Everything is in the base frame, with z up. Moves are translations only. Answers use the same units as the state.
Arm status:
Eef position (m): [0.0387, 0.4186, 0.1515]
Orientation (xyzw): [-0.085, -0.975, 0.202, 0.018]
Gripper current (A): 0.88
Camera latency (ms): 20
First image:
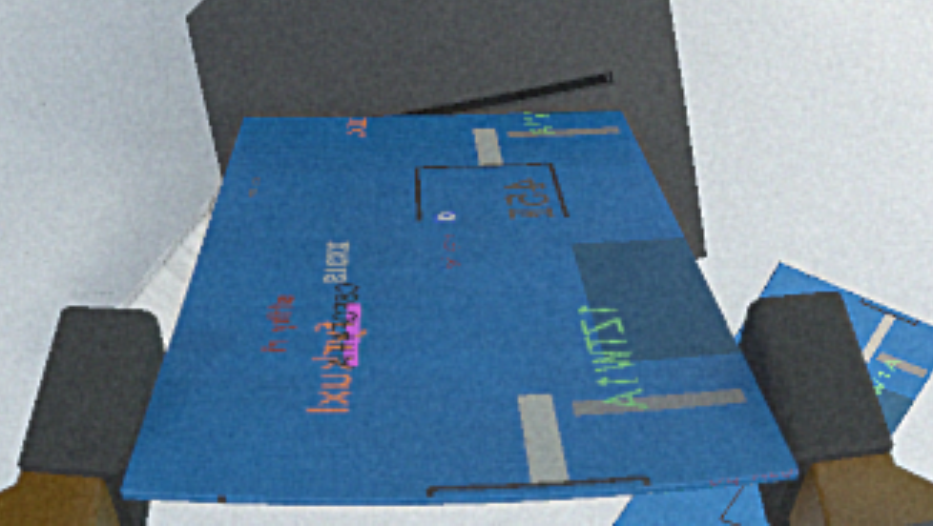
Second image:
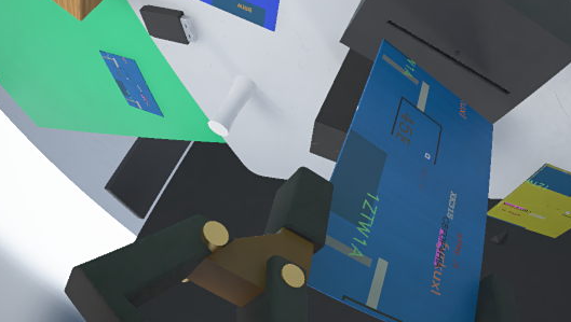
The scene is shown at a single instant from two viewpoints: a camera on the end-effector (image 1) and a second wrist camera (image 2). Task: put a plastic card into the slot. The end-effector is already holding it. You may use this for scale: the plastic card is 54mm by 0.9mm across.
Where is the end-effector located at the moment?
[0.0387, 0.4186, 0.1515]
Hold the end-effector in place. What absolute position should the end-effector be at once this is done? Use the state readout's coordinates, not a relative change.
[0.0387, 0.4186, 0.1515]
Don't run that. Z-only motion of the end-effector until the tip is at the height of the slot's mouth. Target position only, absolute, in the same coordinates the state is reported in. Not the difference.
[0.0387, 0.4186, 0.1397]
